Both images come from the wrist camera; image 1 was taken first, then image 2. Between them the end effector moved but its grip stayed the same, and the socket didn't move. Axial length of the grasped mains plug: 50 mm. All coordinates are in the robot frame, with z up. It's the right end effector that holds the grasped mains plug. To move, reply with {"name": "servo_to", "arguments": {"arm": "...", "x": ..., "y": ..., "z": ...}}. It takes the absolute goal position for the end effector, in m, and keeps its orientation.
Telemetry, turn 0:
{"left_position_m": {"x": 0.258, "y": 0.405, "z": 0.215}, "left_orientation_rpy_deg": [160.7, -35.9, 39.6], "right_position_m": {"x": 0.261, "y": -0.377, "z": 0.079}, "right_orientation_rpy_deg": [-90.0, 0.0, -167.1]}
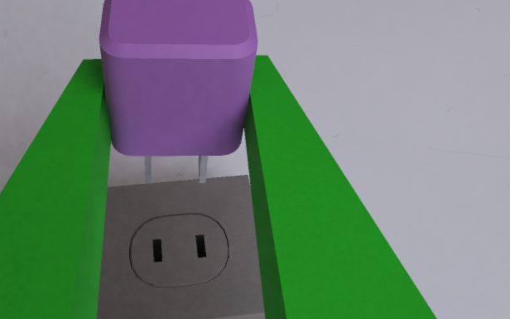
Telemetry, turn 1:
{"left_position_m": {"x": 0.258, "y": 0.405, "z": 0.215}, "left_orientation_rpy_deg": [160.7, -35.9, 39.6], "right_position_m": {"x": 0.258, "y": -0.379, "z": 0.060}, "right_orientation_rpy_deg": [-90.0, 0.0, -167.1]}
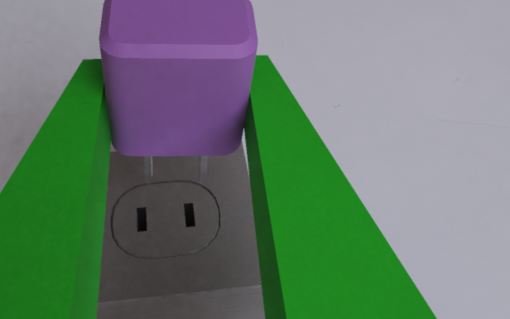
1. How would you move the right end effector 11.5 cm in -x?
{"name": "servo_to", "arguments": {"arm": "right", "x": 0.143, "y": -0.379, "z": 0.060}}
